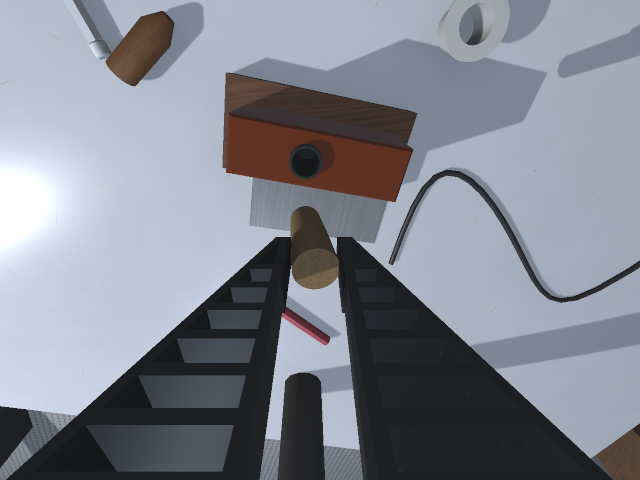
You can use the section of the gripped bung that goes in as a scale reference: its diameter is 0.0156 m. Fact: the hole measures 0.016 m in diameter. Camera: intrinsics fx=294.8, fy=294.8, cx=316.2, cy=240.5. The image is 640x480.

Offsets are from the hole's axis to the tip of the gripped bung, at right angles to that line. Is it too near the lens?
No

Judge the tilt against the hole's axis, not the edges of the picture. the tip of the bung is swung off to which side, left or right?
left

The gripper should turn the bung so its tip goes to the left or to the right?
So the tip goes to the right.

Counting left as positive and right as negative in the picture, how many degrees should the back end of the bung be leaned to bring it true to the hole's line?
6°
